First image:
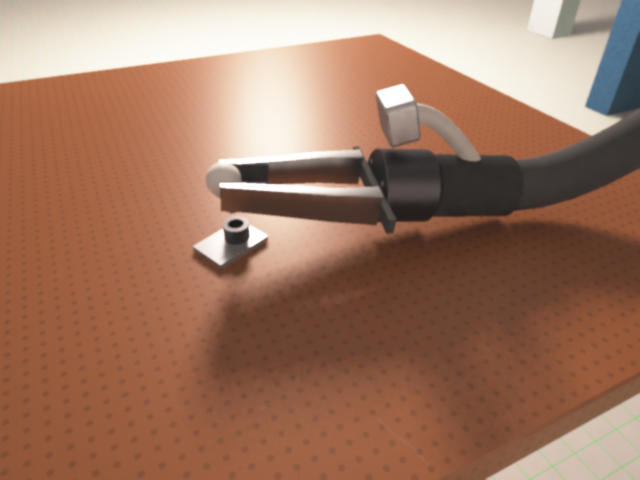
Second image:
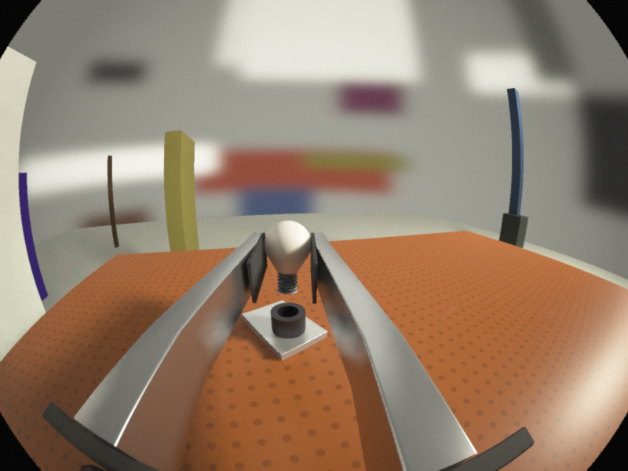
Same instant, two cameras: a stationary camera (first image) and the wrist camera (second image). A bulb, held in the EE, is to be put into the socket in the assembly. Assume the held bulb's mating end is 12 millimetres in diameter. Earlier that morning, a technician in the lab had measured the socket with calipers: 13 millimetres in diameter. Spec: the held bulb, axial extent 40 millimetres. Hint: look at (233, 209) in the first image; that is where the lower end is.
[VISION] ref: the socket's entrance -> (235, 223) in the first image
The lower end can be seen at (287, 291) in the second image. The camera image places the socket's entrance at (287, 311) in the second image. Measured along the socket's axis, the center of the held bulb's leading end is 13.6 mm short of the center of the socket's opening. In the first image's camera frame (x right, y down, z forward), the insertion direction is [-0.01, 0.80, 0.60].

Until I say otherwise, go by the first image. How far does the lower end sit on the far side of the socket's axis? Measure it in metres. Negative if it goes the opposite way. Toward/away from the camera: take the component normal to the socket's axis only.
0.0000
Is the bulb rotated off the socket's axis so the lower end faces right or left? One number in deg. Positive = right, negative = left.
11
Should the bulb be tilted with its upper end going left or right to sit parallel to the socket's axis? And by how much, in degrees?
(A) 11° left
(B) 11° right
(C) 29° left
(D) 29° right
B
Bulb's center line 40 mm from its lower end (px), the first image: (218, 165)
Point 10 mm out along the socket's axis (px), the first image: (234, 213)
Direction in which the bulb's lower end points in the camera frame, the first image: [0.18, 0.78, 0.60]
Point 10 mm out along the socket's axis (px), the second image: (287, 297)
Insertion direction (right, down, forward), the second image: [-0.02, 0.97, 0.24]
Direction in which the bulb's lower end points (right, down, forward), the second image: [-0.03, 1.00, 0.06]
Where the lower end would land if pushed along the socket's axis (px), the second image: (287, 311)
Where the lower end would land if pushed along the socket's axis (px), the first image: (235, 223)
